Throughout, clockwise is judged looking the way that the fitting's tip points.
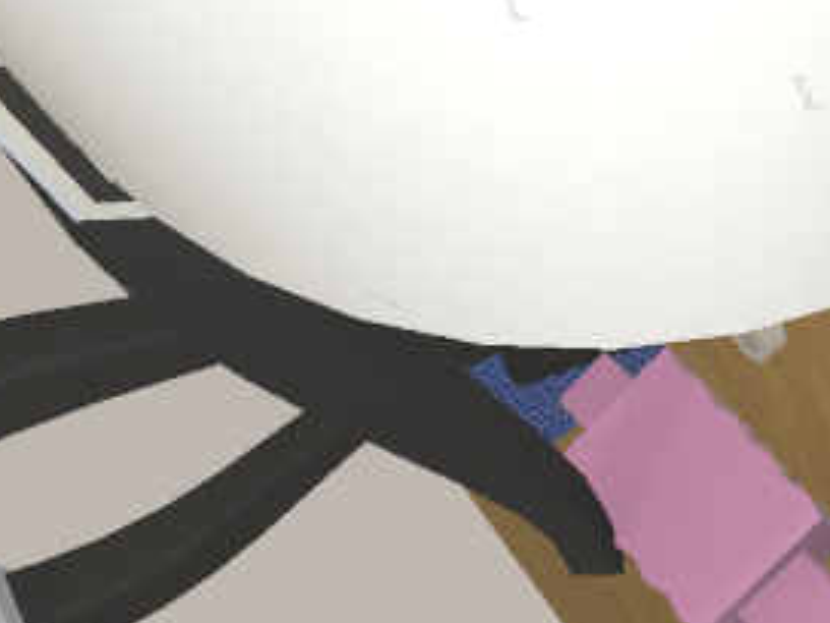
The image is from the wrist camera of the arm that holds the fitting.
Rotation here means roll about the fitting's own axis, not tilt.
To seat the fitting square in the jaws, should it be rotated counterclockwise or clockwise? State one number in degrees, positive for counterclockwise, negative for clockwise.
-18
